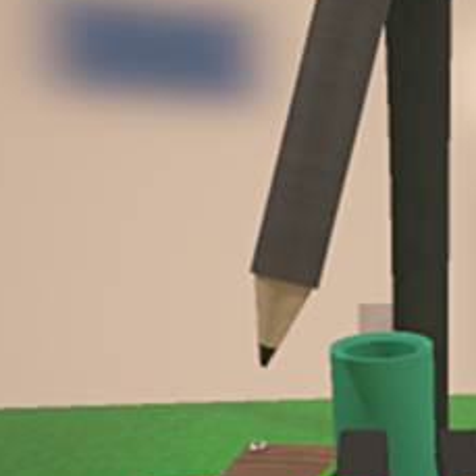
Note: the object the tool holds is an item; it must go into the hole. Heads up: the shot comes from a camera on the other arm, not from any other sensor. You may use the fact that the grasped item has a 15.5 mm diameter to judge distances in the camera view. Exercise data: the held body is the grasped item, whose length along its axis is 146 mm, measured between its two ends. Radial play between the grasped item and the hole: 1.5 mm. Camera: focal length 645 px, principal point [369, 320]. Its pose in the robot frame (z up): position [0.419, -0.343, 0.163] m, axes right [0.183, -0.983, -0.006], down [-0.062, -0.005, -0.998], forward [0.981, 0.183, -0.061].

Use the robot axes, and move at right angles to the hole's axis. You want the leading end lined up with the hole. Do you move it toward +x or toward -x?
+x
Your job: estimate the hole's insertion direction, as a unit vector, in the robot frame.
[0.19, 0.00, -0.98]
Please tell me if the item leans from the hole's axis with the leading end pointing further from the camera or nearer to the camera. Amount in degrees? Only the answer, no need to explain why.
nearer, 10.2°
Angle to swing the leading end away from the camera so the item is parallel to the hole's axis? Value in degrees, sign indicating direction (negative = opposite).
10.2
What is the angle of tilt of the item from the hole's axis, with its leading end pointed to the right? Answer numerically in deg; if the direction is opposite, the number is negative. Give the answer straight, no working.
-17.4
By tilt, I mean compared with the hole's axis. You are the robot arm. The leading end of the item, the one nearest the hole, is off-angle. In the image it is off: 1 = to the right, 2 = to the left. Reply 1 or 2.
2
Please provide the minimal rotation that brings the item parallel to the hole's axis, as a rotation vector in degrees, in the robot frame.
[-14, -14, -3]
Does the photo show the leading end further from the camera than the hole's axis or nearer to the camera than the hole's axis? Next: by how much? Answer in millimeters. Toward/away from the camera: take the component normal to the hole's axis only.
nearer, 15.9 mm
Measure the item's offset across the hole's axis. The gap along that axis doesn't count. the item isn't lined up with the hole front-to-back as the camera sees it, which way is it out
forward, toward the camera
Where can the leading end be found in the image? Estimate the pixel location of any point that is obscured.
[263, 366]
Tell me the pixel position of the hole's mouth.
[380, 345]
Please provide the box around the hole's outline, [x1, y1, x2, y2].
[343, 335, 418, 356]
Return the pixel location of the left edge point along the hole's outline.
[343, 347]
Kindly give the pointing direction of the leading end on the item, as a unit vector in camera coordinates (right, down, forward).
[-0.24, 0.97, 0.05]
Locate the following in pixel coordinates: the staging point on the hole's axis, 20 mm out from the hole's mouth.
[377, 265]
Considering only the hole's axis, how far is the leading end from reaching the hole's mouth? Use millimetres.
1.6 mm
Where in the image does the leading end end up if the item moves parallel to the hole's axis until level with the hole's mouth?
[263, 373]
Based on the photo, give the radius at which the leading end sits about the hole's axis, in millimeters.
31.8 mm
